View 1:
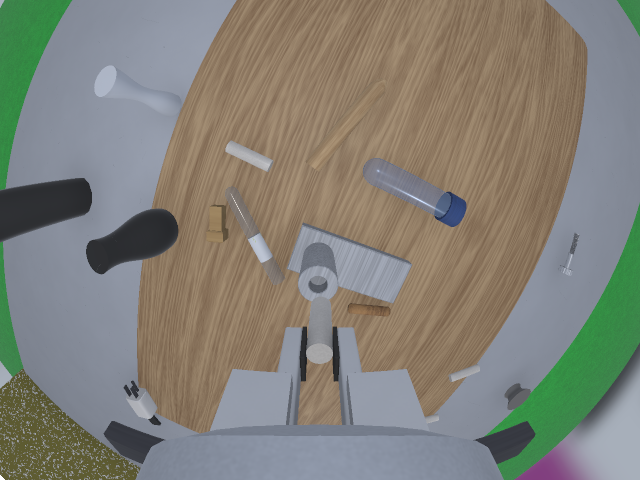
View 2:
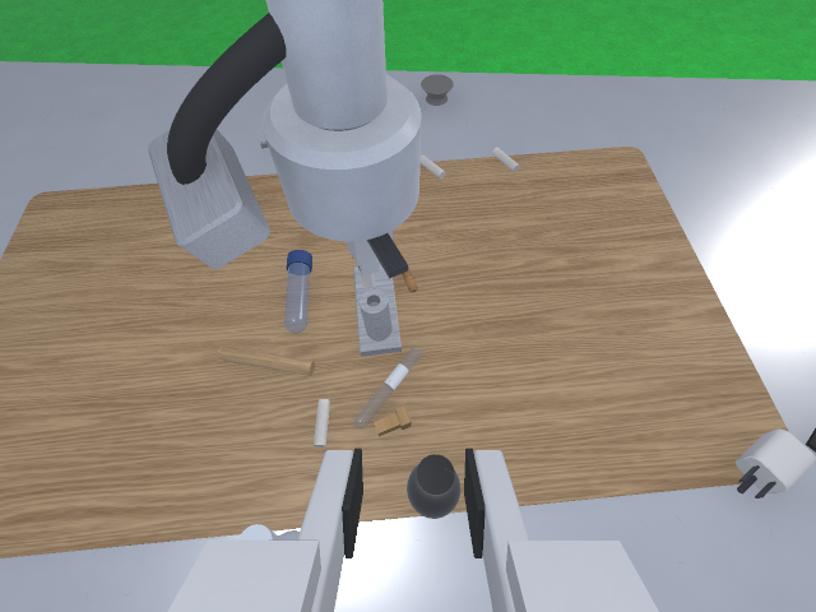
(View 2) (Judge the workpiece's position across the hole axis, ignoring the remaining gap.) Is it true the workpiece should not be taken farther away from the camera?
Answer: Yes
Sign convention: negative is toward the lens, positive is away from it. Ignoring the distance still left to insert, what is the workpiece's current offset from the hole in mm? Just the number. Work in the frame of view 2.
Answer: 1
